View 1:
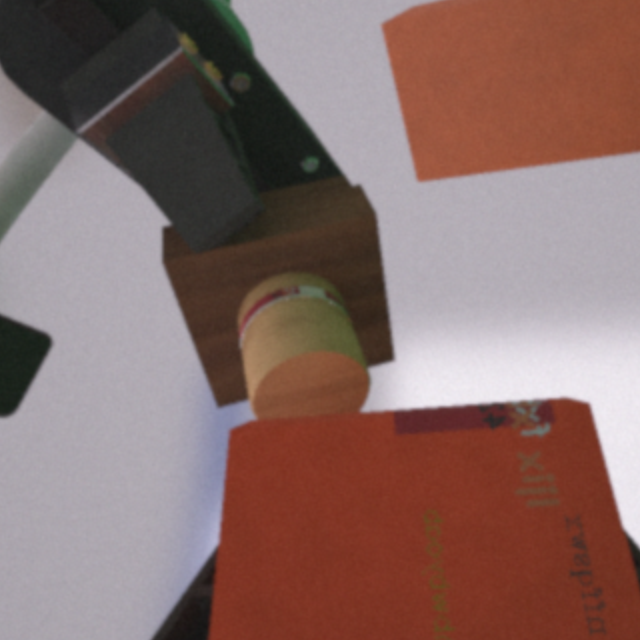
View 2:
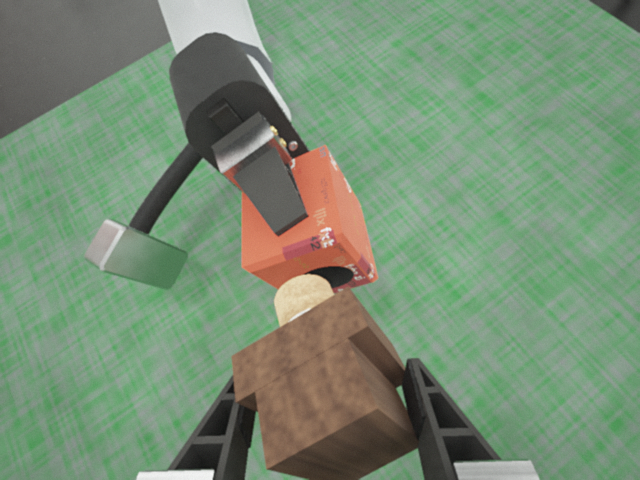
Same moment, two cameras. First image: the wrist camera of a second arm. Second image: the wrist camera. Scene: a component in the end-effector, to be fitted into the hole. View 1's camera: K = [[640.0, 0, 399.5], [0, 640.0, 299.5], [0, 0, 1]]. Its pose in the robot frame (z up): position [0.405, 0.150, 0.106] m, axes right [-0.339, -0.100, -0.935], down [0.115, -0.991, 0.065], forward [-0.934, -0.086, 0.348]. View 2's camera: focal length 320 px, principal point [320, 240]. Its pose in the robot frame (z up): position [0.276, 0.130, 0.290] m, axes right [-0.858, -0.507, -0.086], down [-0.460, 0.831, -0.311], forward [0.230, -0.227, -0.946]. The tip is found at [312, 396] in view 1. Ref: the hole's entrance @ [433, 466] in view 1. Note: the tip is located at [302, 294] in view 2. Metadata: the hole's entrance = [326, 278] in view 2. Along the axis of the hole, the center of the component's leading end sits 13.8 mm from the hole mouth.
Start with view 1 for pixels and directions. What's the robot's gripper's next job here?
Tilt the component's back end 12 degrees right and 18 degrees to the near side, pivoting on its tip. Move the component 0.0214 m right and 0.0024 m to the far side. Then push it straight in.

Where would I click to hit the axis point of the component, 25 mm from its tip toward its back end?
[292, 318]

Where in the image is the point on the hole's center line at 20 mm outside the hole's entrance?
[423, 368]

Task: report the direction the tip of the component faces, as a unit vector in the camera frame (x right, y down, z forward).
[0.28, 0.57, -0.78]

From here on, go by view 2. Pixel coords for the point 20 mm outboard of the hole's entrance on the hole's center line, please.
[332, 320]

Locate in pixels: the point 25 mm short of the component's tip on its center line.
[320, 348]

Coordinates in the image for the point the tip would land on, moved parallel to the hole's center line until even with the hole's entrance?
[299, 264]

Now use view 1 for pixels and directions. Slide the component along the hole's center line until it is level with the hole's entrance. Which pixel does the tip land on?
[311, 468]
